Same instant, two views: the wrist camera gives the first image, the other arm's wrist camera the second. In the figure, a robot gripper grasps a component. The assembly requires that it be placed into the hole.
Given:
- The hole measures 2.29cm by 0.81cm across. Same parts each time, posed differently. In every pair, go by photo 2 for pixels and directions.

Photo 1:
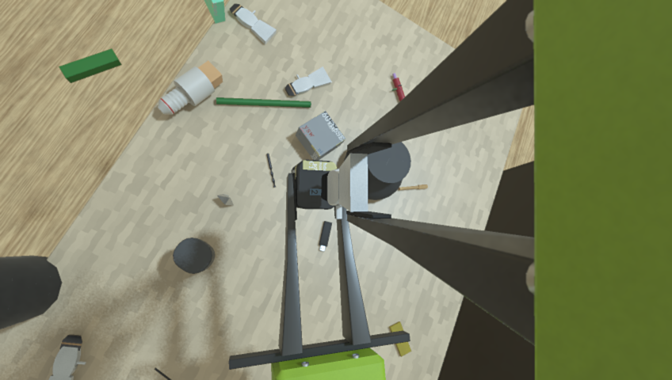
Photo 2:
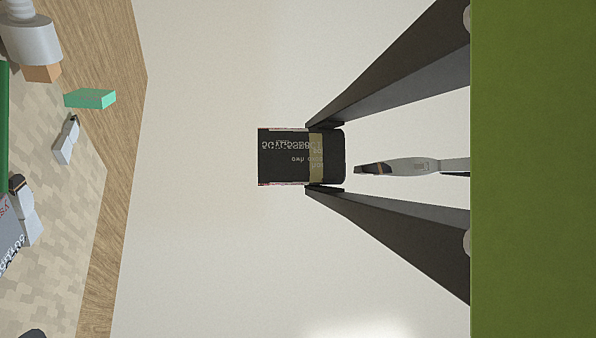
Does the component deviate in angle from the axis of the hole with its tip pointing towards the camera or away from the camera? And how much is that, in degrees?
towards, 1 degree
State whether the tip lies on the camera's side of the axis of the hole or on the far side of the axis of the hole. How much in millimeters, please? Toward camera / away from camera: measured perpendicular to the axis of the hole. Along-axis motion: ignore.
camera's side, 2.6 mm
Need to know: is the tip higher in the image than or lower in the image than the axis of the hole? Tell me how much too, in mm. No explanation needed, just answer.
higher, 0.4 mm
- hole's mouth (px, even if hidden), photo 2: (337, 170)
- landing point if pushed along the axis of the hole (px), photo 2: (338, 169)

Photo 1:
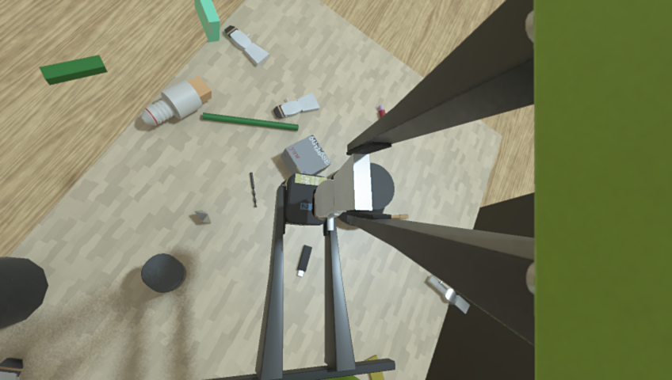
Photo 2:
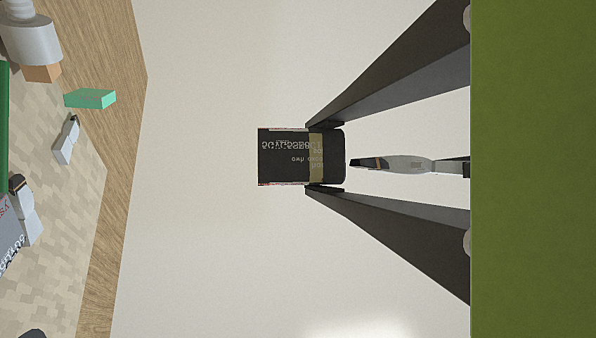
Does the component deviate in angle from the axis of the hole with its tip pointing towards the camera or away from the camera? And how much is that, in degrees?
towards, 7 degrees
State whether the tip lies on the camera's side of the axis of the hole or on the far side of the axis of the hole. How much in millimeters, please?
camera's side, 4.2 mm
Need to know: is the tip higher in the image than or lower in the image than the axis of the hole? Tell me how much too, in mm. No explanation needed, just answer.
higher, 4.4 mm
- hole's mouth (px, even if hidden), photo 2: (337, 170)
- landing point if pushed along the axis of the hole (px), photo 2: (339, 162)

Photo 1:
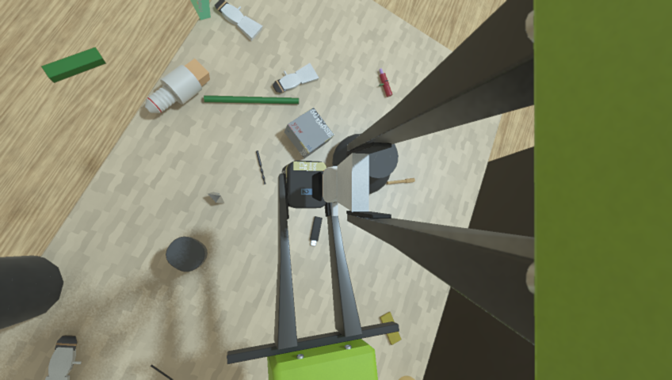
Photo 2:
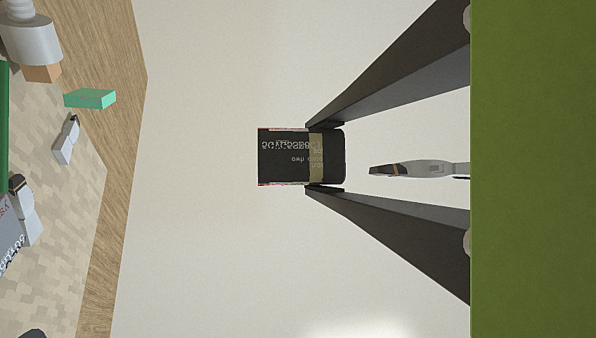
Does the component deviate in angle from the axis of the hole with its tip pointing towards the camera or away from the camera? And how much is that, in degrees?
0 degrees
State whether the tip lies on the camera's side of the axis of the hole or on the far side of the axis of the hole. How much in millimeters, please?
0.0 mm
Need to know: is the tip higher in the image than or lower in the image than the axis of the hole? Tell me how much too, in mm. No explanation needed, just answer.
0.0 mm
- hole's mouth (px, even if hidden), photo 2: (337, 170)
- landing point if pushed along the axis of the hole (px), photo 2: (337, 170)
